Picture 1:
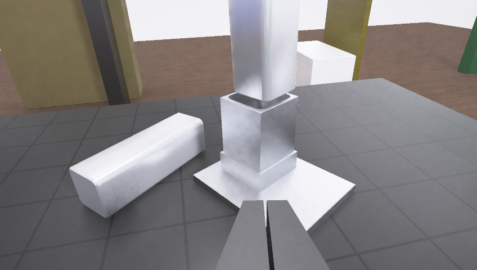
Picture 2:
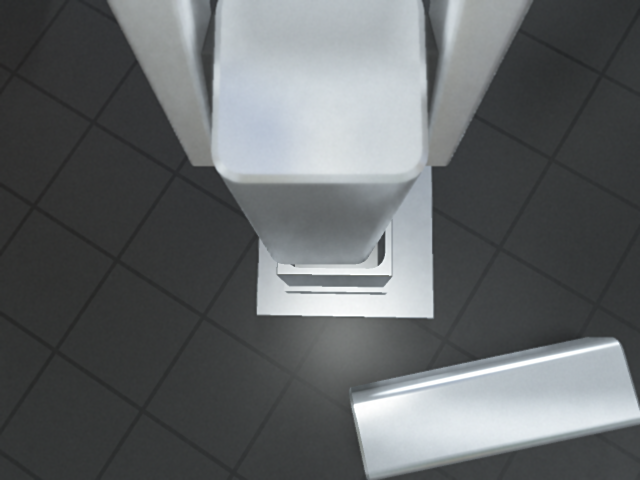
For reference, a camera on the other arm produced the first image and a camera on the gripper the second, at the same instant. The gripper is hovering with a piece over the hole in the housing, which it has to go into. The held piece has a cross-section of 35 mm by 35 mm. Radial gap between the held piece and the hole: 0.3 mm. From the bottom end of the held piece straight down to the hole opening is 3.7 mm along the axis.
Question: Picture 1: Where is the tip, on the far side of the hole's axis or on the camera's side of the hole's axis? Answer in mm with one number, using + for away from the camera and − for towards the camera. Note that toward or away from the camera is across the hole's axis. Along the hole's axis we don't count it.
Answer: 3.6
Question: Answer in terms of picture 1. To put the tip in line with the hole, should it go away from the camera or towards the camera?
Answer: Towards
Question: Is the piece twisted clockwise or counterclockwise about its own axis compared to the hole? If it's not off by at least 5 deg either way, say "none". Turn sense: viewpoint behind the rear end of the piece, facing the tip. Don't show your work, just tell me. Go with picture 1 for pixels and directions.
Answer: none
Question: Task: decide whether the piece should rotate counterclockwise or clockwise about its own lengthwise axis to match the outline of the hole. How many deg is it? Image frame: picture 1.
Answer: 1.0 deg clockwise
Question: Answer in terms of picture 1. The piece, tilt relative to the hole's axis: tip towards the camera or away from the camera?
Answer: Away
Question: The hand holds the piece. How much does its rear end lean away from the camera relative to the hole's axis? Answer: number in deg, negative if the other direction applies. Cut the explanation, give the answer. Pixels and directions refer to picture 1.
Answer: -1.7
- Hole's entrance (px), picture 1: (259, 96)
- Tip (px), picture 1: (264, 90)
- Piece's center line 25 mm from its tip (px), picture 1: (264, 56)
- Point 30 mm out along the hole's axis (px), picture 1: (259, 55)
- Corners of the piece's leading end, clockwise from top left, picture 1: (233, 91), (262, 79), (295, 88), (267, 102)
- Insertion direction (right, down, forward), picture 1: [0.03, 0.87, 0.49]
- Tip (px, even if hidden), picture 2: (319, 215)
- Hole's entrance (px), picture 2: (335, 218)
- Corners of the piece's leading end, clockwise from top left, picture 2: (273, 169), (366, 169), (367, 261), (272, 261)
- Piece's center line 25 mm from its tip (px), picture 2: (319, 198)
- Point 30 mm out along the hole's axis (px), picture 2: (333, 199)
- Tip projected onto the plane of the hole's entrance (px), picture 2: (320, 217)
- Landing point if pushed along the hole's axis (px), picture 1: (264, 94)
